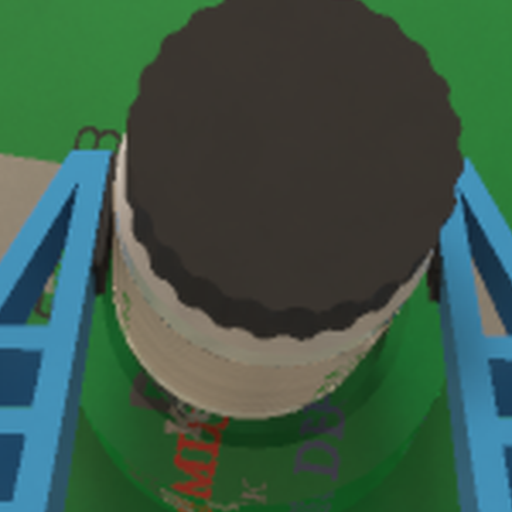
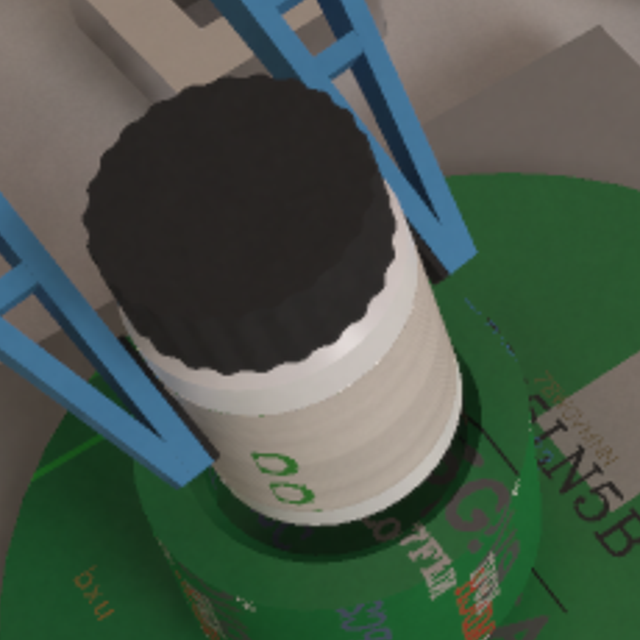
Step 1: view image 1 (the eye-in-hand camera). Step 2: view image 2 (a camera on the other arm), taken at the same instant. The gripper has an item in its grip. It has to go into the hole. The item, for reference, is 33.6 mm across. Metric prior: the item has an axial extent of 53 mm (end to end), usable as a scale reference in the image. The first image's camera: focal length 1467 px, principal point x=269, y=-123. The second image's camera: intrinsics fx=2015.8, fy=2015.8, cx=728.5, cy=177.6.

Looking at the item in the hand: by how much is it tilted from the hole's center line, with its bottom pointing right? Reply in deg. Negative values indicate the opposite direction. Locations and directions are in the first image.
-5
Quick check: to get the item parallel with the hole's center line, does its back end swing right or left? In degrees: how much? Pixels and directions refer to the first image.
left, 5°
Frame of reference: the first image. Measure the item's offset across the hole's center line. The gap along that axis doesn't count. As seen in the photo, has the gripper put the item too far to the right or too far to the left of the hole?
It has put it too far to the left.
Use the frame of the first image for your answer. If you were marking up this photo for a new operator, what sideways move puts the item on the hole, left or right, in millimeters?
Right, 1.1 mm
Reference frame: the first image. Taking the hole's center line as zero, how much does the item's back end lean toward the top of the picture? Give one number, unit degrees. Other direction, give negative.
-1
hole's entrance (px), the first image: x=256, y=285
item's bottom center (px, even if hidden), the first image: x=247, y=279
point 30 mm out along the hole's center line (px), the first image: x=256, y=212
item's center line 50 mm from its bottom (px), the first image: x=292, y=149
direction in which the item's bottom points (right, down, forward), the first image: [-0.10, 0.49, 0.87]
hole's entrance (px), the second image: x=333, y=427
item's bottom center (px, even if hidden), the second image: x=336, y=411
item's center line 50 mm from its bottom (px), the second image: x=236, y=207
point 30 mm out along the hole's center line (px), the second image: x=297, y=303
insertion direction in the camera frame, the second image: [-0.02, 0.59, 0.81]
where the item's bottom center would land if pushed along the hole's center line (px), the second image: x=339, y=421
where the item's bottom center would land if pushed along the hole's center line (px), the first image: x=247, y=285
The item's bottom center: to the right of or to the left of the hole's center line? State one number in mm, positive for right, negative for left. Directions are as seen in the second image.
1.0
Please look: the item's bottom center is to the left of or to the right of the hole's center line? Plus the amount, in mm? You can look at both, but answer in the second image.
right, 1.0 mm
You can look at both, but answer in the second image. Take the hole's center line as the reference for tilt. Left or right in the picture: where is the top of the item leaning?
Left
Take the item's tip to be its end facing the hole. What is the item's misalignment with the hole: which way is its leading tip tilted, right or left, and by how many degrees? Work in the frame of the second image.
Right, 5 degrees
